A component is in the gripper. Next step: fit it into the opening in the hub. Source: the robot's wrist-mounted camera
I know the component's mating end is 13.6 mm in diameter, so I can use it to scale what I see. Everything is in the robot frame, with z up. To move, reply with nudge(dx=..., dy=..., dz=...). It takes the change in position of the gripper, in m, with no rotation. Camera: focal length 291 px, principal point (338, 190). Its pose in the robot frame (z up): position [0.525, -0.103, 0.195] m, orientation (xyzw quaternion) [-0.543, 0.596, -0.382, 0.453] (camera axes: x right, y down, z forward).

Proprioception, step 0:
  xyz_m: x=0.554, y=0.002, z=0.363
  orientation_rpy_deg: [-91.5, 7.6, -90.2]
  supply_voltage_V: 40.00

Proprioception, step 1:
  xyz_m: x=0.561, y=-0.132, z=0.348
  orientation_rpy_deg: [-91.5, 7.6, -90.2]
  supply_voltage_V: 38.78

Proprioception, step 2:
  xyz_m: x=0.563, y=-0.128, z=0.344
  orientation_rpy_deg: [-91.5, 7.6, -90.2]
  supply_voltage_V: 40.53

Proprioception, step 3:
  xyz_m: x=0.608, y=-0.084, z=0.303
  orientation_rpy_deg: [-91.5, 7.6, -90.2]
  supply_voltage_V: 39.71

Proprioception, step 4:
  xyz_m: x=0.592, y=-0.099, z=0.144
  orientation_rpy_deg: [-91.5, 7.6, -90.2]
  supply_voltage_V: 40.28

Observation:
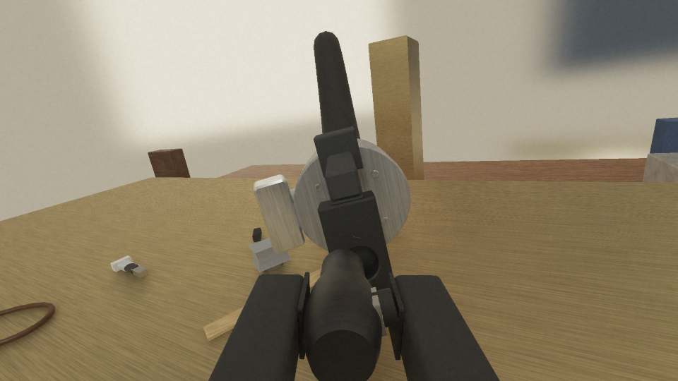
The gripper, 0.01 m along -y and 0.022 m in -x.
nudge(dx=-0.022, dy=-0.010, dz=0.000)

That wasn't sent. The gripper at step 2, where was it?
x=0.563, y=-0.128, z=0.344
